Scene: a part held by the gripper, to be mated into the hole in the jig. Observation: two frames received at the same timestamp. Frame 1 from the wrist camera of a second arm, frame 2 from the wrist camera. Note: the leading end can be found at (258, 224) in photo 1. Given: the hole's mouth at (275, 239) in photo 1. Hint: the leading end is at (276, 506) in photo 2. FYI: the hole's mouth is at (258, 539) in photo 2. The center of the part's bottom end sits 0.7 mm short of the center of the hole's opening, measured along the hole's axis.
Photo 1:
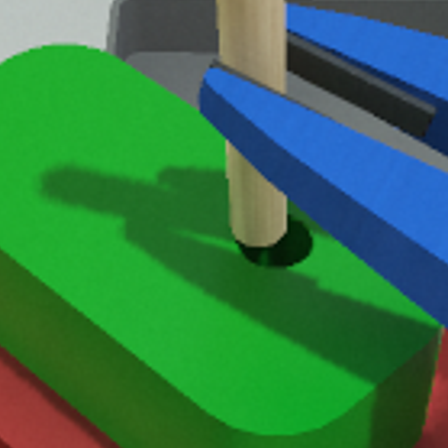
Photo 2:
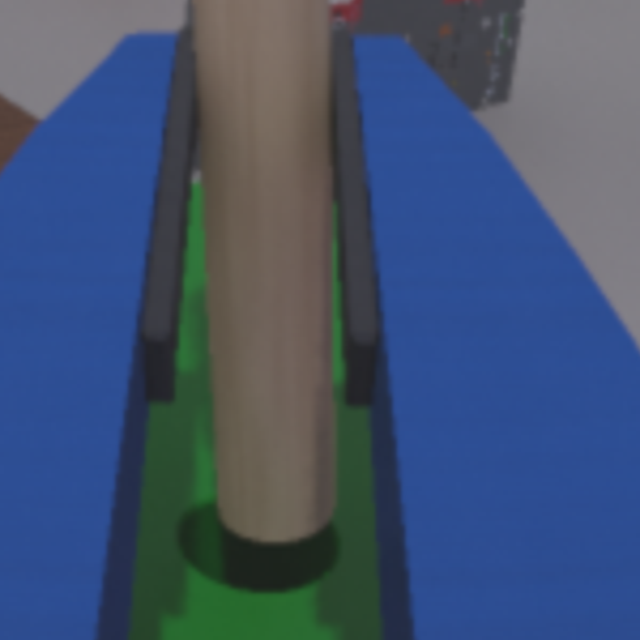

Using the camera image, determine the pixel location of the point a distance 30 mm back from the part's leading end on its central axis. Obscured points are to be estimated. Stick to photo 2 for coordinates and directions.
(264, 104)

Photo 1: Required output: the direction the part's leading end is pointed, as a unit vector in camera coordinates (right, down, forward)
[0.05, 0.54, 0.84]

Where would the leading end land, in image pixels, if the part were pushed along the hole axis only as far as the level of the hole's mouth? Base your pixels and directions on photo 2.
(275, 513)

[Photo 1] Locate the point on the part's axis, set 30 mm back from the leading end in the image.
(253, 68)

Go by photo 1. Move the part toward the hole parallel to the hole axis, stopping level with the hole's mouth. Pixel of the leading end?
(258, 228)

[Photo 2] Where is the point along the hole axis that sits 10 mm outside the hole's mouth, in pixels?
(275, 420)

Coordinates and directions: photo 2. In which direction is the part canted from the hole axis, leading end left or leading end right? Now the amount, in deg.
right, 8 degrees

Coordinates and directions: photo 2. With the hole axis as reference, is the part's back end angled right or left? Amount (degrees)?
left, 8 degrees

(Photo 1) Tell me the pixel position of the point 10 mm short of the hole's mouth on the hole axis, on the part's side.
(277, 186)

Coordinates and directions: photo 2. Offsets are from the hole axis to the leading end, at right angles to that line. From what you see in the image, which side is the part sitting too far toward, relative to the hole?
The right

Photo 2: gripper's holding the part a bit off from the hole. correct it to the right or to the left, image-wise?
to the left

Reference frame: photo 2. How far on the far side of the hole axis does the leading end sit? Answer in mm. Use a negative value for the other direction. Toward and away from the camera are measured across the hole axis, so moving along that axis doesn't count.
3

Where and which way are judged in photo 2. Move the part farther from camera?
No

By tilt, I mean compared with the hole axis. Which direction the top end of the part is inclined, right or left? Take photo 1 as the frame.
It is inclined to the left.

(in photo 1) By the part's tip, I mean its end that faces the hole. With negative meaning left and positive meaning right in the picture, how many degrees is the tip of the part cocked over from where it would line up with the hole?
2°

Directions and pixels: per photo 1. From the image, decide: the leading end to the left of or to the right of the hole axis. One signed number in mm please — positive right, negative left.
-2

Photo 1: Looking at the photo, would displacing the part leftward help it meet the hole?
No
